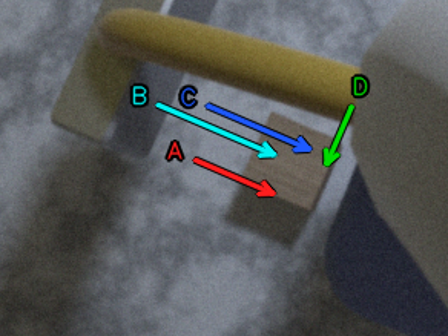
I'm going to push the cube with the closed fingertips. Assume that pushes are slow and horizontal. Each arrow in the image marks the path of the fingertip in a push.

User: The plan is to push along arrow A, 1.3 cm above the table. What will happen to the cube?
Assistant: It slides, and turns counterclockwise by about 35° (seen from above).
